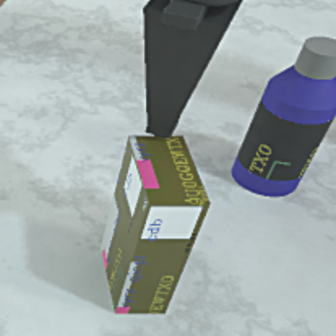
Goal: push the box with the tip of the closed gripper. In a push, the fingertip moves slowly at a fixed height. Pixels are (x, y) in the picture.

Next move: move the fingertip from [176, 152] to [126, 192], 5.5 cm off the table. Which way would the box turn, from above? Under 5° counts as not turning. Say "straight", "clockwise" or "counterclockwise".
counterclockwise
